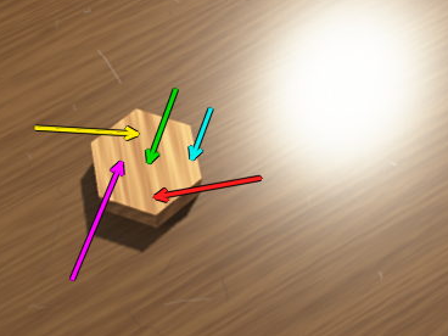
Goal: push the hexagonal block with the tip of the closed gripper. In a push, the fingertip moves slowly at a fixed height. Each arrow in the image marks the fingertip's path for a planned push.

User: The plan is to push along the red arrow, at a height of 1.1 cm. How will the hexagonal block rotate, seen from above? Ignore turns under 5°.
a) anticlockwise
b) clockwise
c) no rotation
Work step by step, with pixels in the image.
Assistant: The push goes from (259, 178) to (156, 196).
In the image, it goes mostly left.
The center of mass is at (146, 168).
The push's line passes below the center of mass.
Pushing left, below the center of mass, turns it clockwise.
Answer: b
